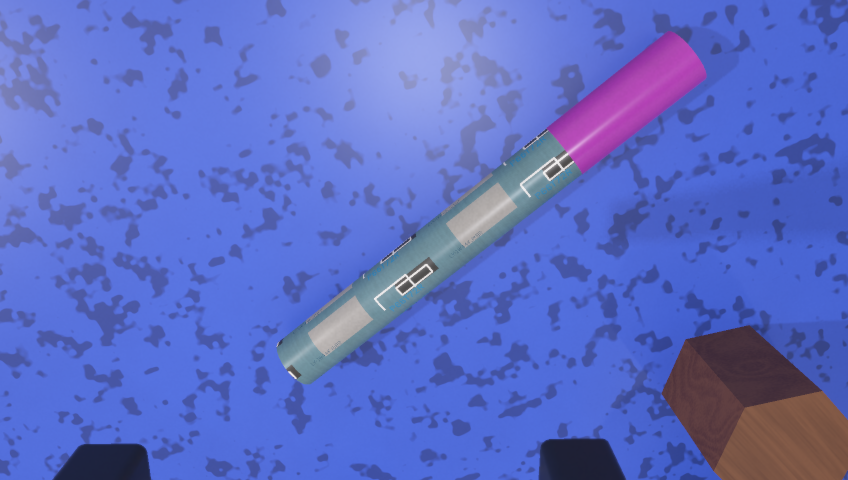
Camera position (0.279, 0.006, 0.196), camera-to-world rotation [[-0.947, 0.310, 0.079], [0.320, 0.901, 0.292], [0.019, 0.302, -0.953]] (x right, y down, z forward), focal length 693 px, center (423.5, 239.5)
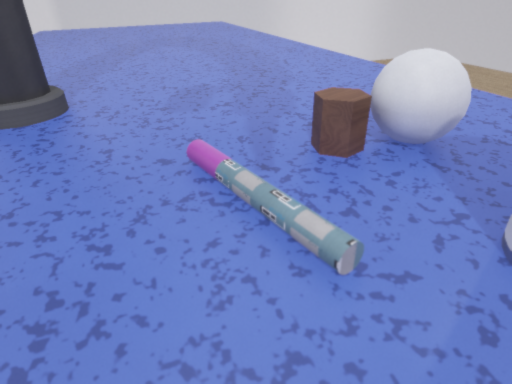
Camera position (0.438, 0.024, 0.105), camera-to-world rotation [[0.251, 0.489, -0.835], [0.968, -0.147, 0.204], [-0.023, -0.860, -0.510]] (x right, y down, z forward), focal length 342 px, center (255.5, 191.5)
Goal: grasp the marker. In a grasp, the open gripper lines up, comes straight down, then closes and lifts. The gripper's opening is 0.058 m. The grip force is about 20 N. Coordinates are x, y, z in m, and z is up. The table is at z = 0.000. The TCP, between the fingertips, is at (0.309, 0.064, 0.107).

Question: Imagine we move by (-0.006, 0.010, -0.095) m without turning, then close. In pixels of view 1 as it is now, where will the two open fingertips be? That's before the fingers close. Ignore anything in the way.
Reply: (304, 290) and (508, 289)

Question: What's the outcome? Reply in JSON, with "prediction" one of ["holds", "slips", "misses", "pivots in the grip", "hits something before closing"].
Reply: {"prediction": "slips"}

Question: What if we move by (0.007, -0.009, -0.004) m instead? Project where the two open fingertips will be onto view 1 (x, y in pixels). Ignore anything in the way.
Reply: (96, 425) and (476, 421)
